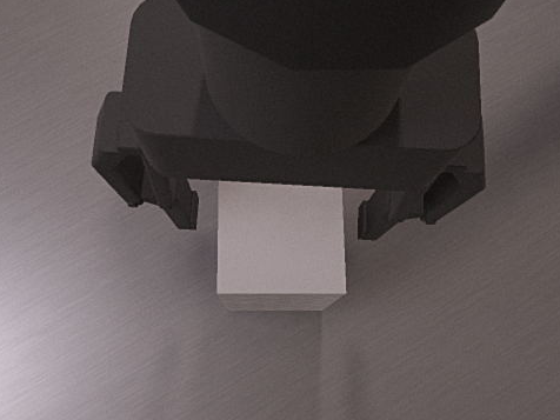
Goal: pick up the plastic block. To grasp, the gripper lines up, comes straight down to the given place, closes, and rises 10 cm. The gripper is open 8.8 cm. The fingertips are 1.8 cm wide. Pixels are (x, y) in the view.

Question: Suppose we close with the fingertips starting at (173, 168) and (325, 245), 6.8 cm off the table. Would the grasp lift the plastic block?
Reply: No
